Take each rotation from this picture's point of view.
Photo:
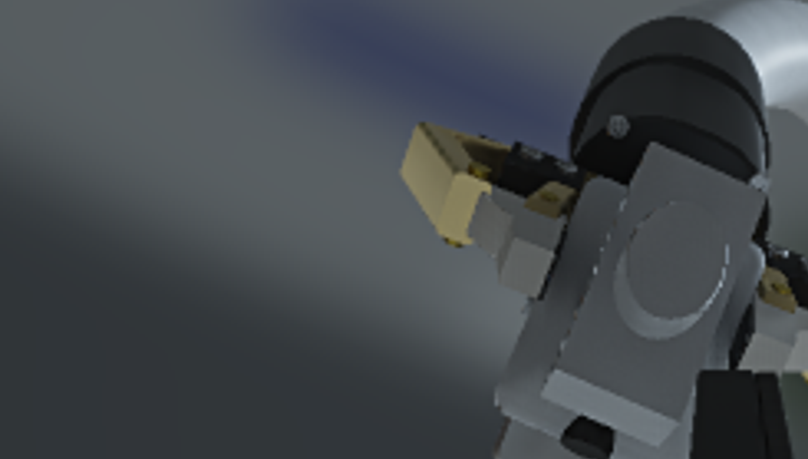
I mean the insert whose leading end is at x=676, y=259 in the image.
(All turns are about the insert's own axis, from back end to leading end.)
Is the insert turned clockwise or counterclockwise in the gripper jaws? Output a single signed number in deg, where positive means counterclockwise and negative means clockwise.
-2.5
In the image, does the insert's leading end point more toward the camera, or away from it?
toward
